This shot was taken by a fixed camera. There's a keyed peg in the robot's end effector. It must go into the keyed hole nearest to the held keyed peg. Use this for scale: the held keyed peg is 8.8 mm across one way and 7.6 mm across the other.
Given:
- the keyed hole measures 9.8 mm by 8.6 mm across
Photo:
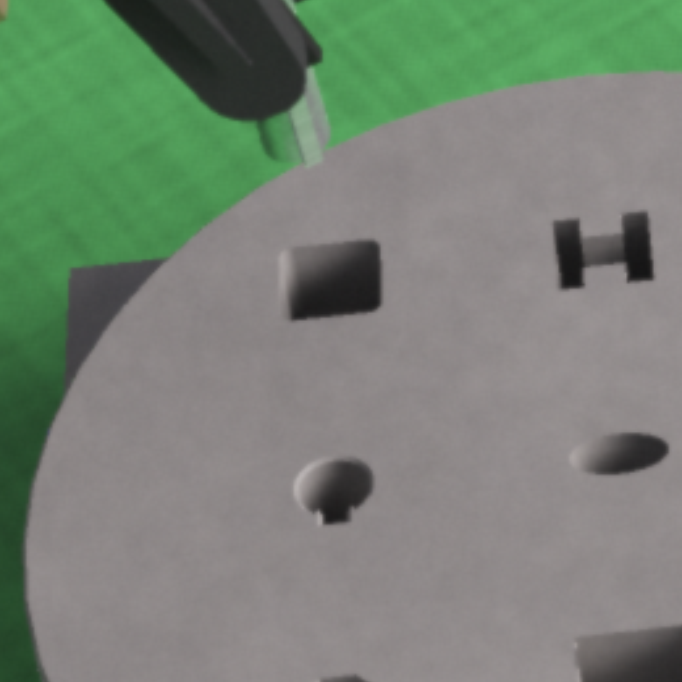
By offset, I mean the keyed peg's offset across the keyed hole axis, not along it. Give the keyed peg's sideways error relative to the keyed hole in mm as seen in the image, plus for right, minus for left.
+3.4 mm

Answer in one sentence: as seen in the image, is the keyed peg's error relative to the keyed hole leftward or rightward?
Its error is rightward.

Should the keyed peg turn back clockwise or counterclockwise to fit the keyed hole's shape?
clockwise

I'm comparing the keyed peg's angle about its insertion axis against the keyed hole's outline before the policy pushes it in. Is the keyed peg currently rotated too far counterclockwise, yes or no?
Yes.

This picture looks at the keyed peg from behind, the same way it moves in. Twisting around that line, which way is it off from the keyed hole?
Counterclockwise.

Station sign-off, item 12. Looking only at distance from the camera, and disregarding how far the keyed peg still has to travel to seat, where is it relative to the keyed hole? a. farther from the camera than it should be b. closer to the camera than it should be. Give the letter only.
b

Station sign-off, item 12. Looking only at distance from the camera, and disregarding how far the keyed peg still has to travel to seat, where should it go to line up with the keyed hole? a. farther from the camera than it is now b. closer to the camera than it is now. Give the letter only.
a

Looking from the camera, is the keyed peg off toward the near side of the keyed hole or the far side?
Near side
